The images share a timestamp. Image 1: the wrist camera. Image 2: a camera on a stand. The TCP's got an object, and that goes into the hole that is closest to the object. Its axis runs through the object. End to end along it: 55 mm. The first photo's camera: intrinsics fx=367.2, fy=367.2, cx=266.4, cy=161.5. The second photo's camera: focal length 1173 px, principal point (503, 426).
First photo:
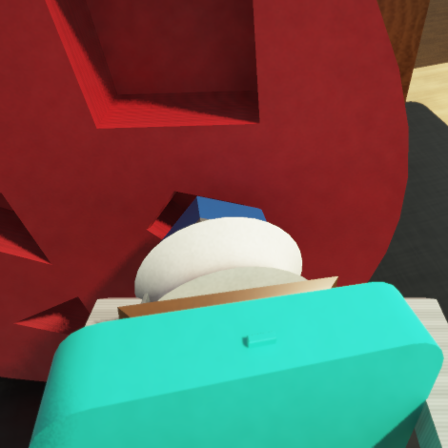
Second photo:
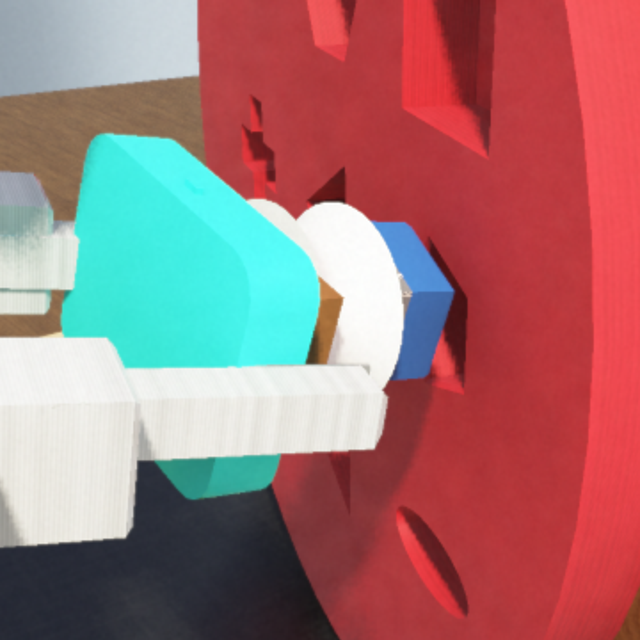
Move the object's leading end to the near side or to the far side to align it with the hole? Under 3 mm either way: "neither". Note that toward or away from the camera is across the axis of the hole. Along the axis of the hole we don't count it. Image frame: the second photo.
far side
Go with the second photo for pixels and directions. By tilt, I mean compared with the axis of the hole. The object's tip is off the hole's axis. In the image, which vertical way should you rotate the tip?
Up
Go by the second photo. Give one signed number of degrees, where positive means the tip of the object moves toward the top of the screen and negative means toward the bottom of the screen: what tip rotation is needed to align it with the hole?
4
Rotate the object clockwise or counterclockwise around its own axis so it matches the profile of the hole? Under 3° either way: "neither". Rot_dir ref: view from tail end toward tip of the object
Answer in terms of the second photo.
counterclockwise
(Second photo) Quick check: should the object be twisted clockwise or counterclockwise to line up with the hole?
counterclockwise
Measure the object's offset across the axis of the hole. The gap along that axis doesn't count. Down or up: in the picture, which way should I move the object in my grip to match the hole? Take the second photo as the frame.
down
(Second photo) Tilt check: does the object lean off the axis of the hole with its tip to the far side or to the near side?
far side
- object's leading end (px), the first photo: (214, 237)
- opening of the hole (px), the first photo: (201, 228)
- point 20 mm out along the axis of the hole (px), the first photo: (191, 284)
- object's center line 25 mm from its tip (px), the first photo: (228, 307)
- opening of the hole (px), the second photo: (437, 321)
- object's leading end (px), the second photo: (405, 303)
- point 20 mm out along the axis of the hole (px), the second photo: (345, 333)
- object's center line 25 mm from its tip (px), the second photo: (298, 307)
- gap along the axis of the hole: 9.8 mm
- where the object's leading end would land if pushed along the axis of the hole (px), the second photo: (450, 297)
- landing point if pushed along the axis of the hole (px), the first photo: (217, 211)
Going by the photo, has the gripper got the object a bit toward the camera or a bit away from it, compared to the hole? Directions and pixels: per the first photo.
A bit toward the camera, 8.7 mm.
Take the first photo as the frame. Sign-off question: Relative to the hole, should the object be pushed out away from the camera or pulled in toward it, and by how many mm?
Out away from the camera, 8.7 mm
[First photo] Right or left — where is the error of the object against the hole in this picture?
Right
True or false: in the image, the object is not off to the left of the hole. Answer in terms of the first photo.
True
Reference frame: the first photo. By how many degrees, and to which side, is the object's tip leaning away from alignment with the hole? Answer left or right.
12 degrees, left
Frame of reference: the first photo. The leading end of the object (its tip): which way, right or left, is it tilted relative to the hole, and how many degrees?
Left, 12°
